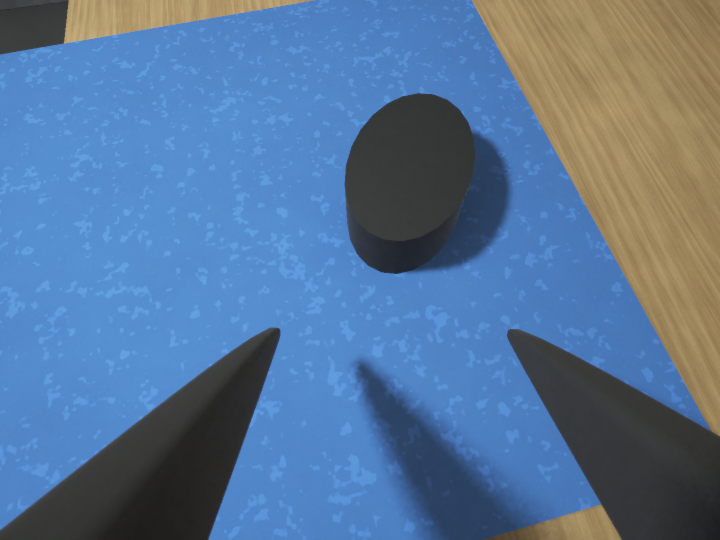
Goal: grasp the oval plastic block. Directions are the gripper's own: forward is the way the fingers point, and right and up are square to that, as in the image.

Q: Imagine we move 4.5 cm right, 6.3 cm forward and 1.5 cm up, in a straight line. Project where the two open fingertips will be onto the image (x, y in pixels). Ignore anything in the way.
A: (394, 253) and (564, 254)

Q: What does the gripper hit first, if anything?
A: The oval plastic block
